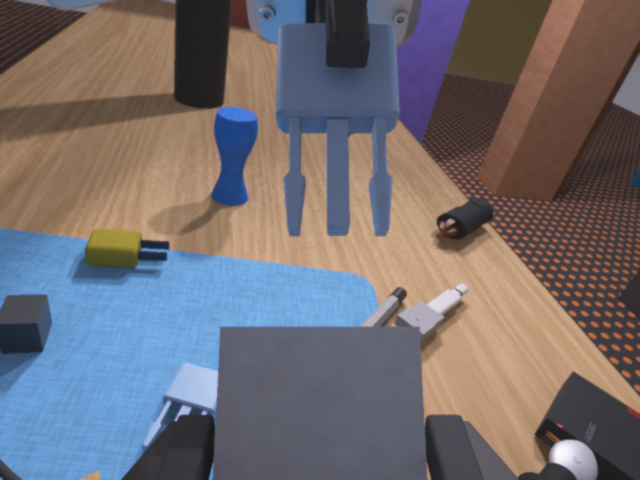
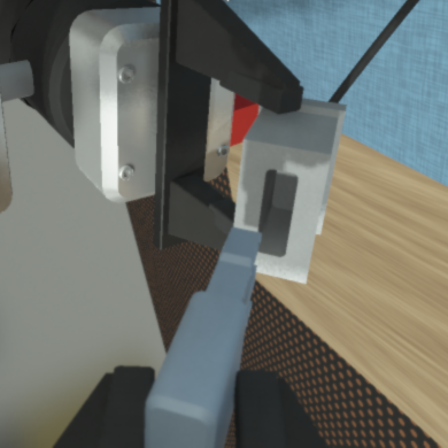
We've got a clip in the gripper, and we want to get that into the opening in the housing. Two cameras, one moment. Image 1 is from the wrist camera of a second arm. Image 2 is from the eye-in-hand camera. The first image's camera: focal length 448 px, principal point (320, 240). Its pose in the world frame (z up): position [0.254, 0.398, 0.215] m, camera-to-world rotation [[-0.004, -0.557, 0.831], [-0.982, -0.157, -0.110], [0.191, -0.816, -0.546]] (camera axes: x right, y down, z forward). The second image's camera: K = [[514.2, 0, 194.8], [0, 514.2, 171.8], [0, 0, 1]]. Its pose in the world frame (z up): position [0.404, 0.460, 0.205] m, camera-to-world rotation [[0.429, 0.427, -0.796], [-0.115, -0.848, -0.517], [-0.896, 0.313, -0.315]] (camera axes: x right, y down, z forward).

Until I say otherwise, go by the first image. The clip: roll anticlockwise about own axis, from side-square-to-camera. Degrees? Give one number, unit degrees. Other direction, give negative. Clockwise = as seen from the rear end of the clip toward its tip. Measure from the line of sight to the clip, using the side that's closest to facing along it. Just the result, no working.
2
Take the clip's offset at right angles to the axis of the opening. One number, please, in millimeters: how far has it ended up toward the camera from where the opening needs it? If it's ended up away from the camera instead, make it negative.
+3.6 mm
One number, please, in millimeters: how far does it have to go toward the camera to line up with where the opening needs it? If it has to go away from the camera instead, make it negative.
-3.6 mm
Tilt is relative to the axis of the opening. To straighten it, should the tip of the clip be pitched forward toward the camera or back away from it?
The tip should be pitched back away from the camera.
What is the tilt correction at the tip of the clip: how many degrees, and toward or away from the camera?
2° away from the camera
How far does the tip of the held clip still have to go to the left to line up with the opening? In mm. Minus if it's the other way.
3.7
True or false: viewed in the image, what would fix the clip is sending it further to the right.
False
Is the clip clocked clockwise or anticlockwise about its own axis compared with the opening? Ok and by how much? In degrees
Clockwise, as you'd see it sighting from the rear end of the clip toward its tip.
0 degrees
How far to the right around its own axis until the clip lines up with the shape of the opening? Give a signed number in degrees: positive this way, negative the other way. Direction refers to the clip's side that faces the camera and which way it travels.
0
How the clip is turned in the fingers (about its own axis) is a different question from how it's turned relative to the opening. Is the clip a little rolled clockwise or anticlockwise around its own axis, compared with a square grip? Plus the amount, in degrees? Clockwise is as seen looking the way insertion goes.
2 degrees clockwise
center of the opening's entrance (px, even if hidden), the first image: (320, 328)
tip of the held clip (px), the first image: (338, 232)
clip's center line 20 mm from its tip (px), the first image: (337, 142)
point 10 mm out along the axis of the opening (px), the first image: (320, 278)
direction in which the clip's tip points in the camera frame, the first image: [0.00, 0.97, -0.26]
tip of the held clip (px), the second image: (241, 269)
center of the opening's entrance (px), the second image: (276, 214)
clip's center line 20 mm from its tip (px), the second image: (220, 334)
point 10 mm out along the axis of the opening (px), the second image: (268, 236)
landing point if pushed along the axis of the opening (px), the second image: (259, 224)
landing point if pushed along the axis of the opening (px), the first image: (338, 327)
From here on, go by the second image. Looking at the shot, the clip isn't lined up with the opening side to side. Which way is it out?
Left
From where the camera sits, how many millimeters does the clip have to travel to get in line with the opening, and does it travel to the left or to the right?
3.0 mm, to the right
